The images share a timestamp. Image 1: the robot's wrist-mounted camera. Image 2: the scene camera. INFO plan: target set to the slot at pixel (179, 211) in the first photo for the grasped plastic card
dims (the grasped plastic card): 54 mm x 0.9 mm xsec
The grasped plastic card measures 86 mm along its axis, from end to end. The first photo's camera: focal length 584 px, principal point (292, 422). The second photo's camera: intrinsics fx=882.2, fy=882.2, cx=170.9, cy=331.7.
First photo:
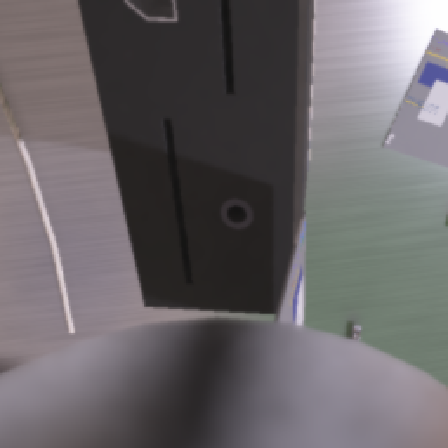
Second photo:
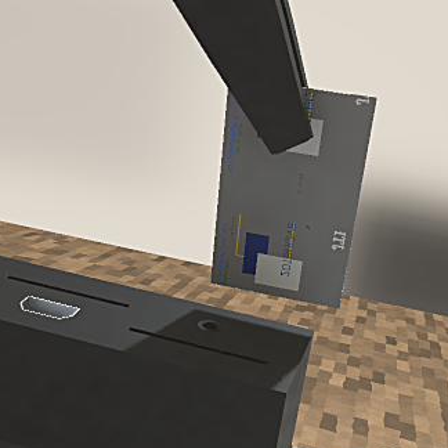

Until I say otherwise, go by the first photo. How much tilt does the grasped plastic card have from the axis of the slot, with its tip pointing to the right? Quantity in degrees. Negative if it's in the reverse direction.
4.5

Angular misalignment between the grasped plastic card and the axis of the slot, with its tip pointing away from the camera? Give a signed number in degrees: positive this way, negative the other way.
0.3

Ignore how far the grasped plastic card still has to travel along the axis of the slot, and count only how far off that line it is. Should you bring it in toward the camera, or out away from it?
In toward the camera

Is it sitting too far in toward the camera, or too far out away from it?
Too far out away from it

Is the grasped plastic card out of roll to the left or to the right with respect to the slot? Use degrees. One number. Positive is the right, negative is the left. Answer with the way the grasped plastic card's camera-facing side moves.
-1.3
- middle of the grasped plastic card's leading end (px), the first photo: (303, 288)
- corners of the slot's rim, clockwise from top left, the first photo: (162, 119), (170, 119), (192, 284), (186, 283)
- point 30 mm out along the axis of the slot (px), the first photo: (158, 267)
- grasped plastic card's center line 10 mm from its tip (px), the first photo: (299, 306)
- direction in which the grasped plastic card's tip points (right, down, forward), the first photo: [0.14, -0.74, 0.66]
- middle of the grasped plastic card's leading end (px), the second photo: (274, 295)
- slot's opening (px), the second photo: (196, 345)
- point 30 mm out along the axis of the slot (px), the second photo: (206, 273)
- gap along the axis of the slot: 9 mm
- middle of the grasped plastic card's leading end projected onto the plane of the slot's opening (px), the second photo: (270, 315)
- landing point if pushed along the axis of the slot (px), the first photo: (304, 271)

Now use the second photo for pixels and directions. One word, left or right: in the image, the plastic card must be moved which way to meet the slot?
left

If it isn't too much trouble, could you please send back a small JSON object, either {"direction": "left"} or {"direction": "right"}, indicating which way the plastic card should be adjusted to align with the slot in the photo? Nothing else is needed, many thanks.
{"direction": "left"}

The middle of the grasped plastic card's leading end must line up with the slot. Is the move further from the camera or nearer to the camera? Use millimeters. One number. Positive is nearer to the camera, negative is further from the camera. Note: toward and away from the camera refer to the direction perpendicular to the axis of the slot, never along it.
36
